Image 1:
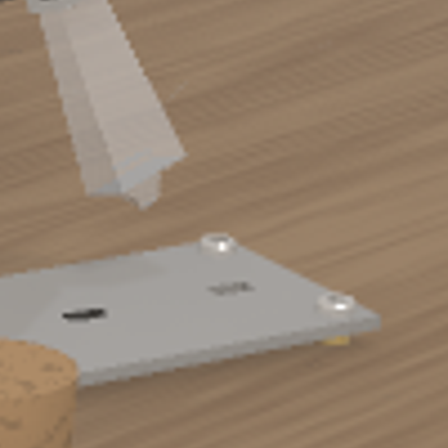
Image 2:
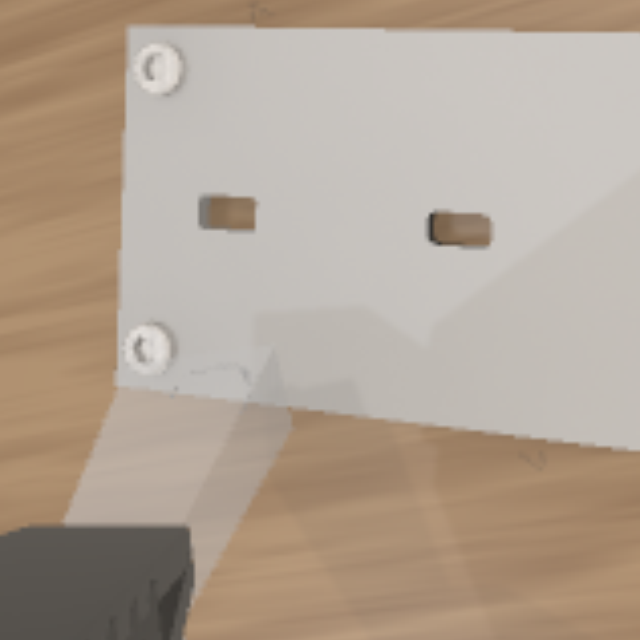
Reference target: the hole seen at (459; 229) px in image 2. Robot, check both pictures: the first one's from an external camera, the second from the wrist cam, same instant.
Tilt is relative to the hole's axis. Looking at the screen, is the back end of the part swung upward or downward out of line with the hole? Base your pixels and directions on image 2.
downward

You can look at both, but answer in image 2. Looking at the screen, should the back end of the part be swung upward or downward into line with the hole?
upward

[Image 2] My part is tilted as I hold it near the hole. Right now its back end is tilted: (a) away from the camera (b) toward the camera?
b

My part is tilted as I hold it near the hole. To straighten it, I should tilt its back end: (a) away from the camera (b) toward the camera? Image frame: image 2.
a

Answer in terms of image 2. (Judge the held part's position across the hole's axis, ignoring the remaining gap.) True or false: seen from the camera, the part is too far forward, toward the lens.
False

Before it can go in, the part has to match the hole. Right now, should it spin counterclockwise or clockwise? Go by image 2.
clockwise

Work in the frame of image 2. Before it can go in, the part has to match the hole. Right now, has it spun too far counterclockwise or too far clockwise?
counterclockwise

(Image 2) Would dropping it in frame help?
No

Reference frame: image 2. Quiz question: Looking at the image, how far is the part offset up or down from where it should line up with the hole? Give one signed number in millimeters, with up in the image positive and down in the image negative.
-6.7 mm

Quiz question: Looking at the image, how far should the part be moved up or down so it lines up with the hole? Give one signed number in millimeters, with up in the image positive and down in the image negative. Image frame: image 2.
+6.7 mm
